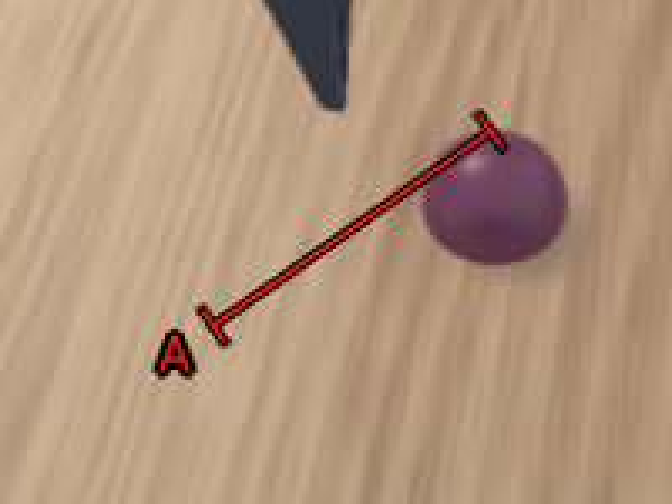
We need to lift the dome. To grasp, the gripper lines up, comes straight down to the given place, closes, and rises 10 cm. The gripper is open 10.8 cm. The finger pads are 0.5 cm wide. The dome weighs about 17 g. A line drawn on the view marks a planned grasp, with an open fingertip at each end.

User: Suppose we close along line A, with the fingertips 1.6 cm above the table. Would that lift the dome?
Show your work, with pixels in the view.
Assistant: Open fingertips: (213, 326) and (490, 131)
Way in: a finger hits the dome at (496, 131).
Answer: No
